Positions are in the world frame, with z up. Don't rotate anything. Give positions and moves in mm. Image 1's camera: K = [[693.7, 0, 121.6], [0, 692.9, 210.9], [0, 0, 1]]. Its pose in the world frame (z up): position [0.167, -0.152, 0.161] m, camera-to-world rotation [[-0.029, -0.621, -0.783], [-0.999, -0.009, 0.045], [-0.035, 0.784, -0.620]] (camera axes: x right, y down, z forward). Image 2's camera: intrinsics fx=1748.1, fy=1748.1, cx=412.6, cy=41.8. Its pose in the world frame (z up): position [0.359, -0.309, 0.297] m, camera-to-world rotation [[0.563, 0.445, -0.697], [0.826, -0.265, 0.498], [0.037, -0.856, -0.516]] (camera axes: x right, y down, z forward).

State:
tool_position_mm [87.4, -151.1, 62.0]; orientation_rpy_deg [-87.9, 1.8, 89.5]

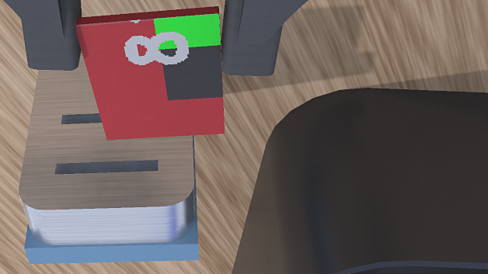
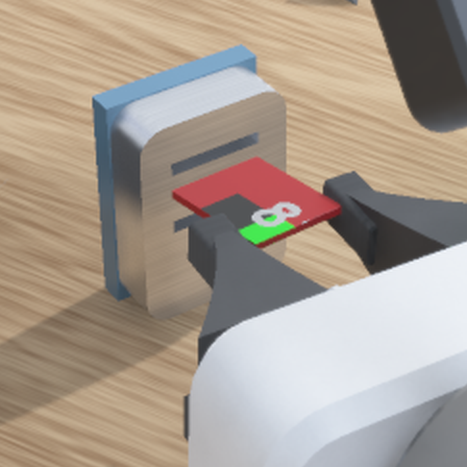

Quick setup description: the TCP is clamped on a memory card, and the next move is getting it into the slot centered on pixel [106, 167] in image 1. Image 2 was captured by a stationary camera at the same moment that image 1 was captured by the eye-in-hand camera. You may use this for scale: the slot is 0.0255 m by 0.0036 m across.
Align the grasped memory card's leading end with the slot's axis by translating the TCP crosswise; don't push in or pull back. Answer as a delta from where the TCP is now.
[-1.0, 15.4, -13.7]
